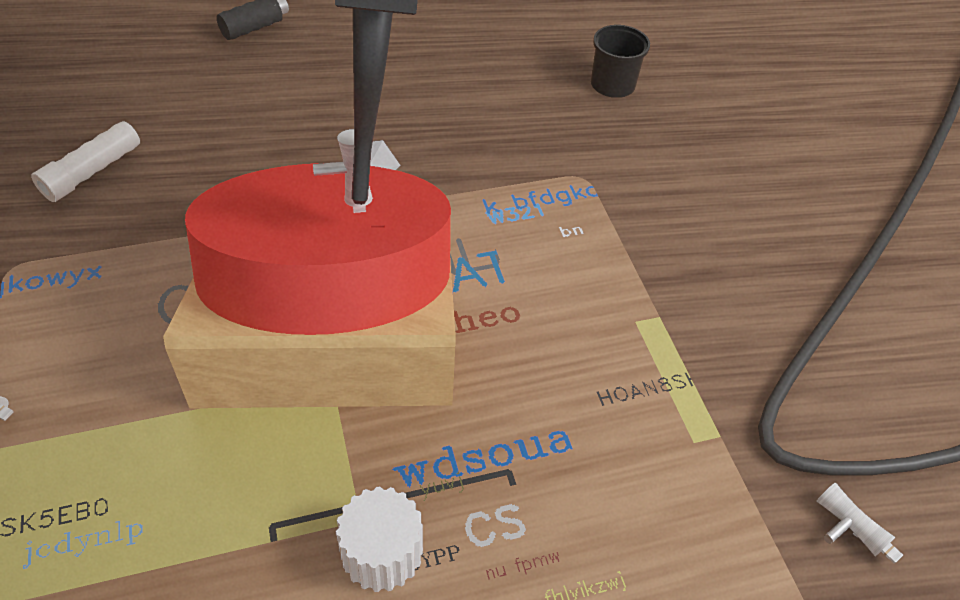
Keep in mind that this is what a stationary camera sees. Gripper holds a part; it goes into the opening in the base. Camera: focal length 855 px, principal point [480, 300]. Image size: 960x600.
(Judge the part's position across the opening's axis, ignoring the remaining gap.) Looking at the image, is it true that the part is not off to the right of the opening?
Yes
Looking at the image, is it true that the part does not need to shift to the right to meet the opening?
No
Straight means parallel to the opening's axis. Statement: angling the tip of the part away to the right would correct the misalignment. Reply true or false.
false
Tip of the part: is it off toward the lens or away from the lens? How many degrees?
Away from the lens, 15°
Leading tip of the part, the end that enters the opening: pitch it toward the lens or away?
Toward the lens
